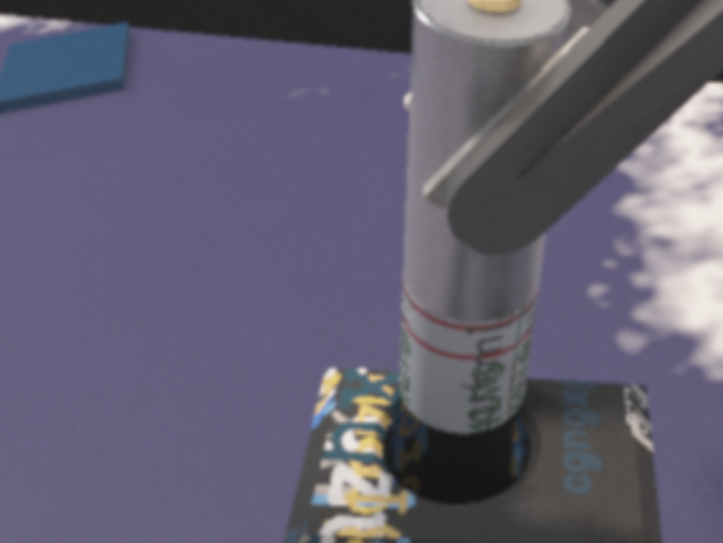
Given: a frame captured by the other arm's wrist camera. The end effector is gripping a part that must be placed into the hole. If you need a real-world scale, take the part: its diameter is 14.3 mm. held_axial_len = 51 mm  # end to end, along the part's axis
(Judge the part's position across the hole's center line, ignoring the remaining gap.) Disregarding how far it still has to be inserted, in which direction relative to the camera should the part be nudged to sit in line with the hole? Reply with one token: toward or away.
toward

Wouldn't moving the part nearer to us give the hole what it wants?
Yes

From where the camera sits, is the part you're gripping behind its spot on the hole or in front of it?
Behind

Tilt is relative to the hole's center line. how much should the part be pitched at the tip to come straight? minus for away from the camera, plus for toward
+5.0°

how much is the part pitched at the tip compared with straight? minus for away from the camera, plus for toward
-5.0°
